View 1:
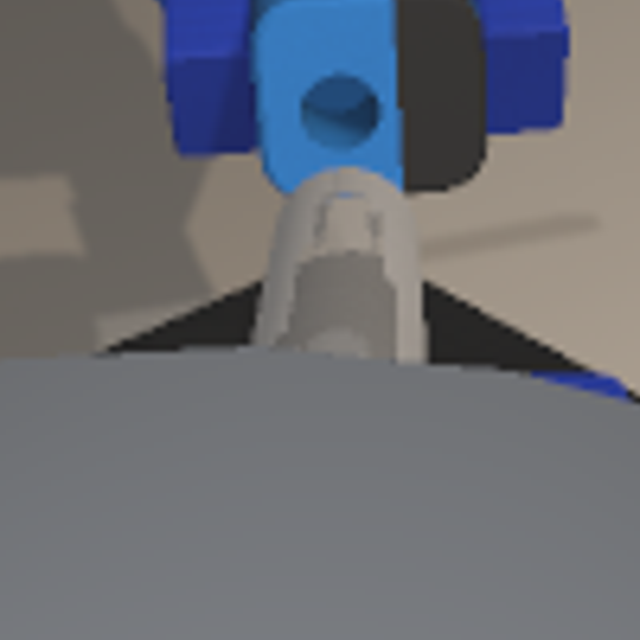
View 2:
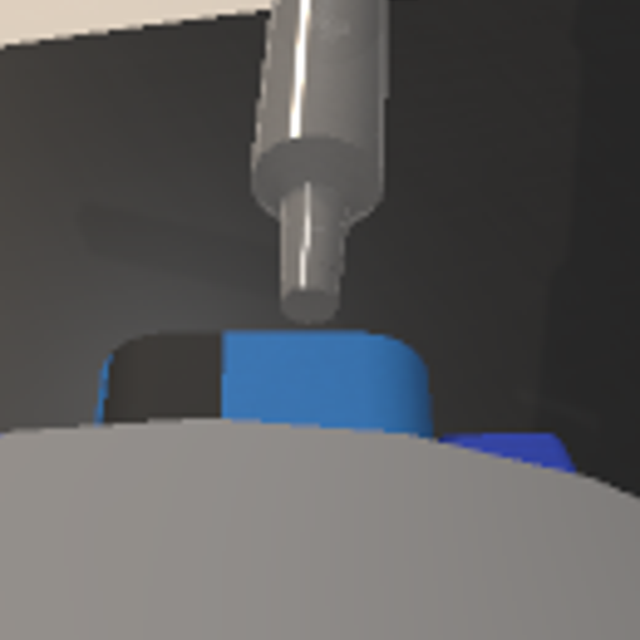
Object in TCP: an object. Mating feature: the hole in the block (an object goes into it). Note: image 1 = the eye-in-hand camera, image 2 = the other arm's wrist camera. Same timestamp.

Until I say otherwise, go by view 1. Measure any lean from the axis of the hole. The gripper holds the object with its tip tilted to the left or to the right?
The tip is tilted to the right.
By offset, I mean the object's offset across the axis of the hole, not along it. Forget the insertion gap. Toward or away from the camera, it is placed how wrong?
Too far away from the camera
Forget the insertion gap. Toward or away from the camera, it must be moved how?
Toward the camera
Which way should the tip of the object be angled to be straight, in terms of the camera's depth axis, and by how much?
Toward the camera, 7°
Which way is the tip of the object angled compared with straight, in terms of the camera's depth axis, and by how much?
Away from the camera, 7°
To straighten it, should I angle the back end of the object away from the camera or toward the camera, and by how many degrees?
Away from the camera, 7 degrees
